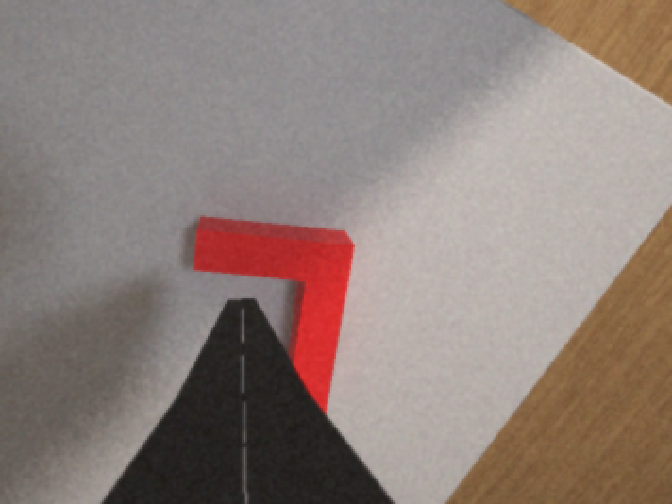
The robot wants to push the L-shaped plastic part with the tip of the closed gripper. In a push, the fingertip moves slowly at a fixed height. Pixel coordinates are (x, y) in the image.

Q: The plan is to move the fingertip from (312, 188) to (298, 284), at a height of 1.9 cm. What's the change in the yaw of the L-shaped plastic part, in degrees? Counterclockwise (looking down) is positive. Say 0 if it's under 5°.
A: 0
